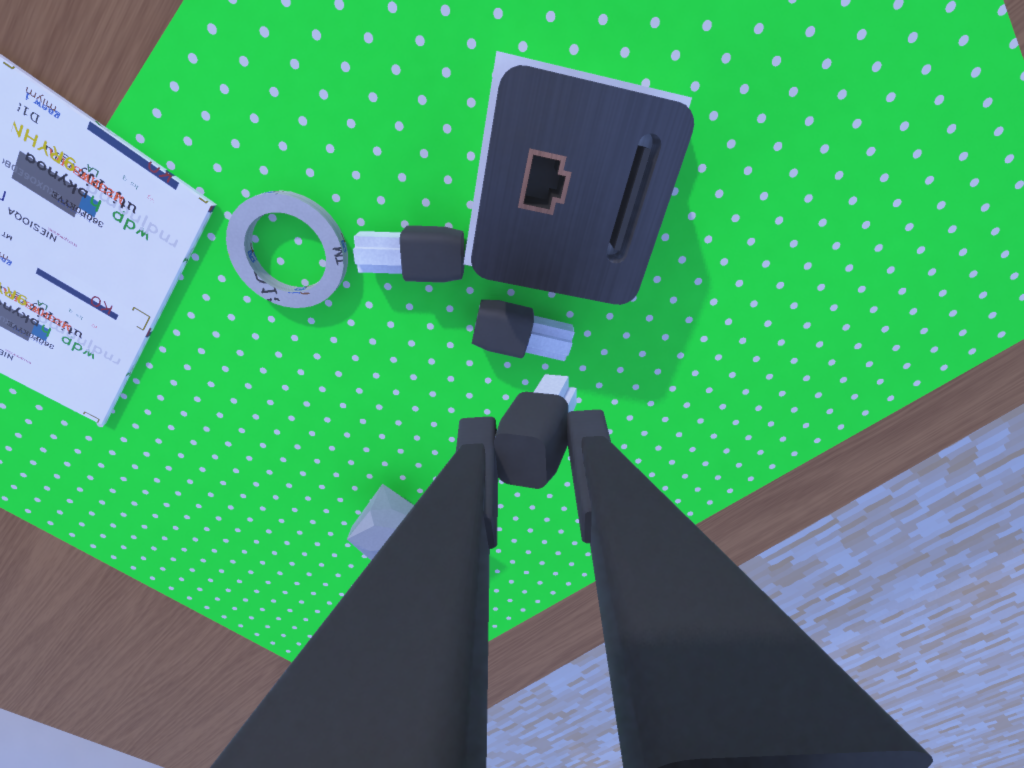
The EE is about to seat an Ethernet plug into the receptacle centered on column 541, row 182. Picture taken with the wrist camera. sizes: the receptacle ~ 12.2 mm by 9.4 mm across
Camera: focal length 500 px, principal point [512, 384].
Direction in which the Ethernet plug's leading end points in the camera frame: [0.32, -0.43, 0.84]

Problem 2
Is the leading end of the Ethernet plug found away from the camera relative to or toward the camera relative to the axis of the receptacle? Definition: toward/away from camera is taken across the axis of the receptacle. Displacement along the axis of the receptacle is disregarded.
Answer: Away

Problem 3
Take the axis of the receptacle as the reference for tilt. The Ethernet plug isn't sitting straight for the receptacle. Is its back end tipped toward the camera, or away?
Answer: Toward

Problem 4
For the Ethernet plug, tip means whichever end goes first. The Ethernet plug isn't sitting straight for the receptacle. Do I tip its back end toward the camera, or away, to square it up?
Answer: Away
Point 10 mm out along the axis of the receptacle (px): [543, 188]
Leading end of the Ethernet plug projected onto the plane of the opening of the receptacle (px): [552, 363]

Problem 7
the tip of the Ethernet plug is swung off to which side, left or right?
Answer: right

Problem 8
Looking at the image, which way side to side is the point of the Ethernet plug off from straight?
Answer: Right
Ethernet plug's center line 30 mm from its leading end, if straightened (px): [566, 461]
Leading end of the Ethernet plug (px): [557, 393]

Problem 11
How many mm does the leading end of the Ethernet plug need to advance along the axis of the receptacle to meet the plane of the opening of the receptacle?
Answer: Unclear when looking along the axis: probably 10 to 25 mm. A side view would settle it.

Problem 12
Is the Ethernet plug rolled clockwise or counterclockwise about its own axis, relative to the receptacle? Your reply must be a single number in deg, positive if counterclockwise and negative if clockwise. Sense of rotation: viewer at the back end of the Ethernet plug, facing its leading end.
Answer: 16

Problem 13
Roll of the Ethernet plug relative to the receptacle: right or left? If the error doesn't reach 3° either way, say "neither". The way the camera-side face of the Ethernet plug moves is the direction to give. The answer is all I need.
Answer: Left
